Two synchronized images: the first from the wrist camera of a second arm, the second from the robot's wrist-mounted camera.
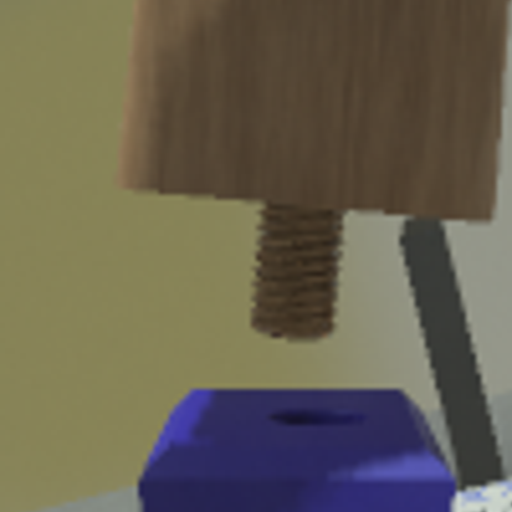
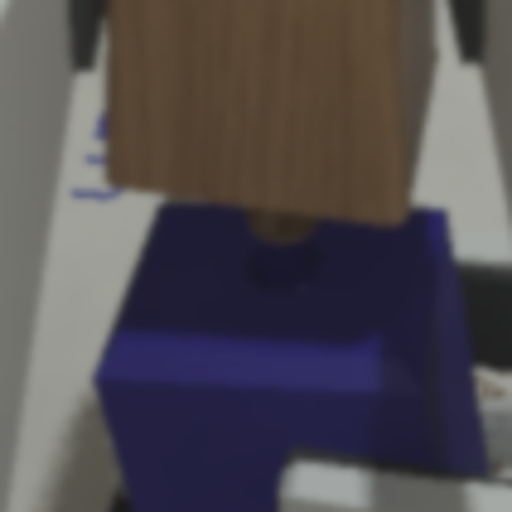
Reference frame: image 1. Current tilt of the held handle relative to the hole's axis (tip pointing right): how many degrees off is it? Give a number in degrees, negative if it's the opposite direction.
-5
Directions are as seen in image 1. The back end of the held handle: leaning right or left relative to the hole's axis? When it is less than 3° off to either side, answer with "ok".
right
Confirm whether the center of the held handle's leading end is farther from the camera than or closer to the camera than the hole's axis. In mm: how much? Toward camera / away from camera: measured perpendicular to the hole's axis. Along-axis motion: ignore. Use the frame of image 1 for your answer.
2.0 mm closer
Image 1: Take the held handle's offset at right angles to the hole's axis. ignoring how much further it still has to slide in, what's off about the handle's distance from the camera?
it's too close
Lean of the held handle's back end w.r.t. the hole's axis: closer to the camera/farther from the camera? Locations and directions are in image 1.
closer
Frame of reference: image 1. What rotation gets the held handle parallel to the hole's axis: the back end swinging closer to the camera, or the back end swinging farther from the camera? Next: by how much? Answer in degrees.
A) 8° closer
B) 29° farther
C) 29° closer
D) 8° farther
D
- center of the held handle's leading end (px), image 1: (291, 329)
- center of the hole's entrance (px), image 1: (317, 417)
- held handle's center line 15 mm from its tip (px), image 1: (306, 162)
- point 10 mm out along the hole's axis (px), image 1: (318, 309)
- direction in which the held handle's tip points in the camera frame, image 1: [-0.09, 0.92, 0.37]
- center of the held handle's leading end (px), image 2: (282, 220)
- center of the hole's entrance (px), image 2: (282, 261)
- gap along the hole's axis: 8.4 mm
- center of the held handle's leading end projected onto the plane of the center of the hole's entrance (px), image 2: (296, 278)
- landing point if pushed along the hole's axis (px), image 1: (291, 420)
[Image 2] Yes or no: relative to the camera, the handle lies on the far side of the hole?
No
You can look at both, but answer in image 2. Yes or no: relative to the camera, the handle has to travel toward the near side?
No
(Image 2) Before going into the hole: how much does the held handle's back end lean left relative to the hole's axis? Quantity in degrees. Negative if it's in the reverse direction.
-10
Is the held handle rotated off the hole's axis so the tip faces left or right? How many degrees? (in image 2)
10° left
